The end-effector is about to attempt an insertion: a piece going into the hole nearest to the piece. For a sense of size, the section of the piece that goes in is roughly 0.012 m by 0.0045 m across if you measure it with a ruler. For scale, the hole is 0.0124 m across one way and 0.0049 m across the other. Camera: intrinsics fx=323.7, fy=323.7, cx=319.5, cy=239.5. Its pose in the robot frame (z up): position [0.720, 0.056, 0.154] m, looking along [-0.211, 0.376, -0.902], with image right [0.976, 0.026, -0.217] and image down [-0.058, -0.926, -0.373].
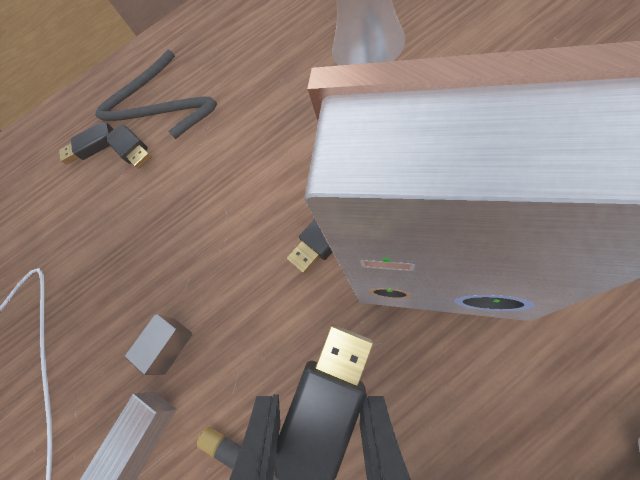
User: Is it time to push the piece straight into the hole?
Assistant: No. Tilt the piece's back end 15° right and 14° toward the camera, pivoting on its leading end. Roll it 13° counterclockwise, as seen from its back end. Shift the piece 7.7 mm right and 4.6 mm toward the camera. Then push it straight in.

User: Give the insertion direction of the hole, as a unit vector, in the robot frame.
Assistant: [0.12, 0.99, 0.00]

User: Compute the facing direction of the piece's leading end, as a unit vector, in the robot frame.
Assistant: [0.39, 0.90, 0.21]
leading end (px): (351, 332)
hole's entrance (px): (387, 265)
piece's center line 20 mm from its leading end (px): (325, 403)
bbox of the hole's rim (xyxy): [363, 261, 410, 269]
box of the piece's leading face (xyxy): [331, 323, 373, 343]
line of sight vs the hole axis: 73°
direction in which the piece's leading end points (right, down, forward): [0.36, -0.93, 0.07]
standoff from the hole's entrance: 18.7 mm
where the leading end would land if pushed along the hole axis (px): (359, 267)
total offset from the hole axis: 9.0 mm
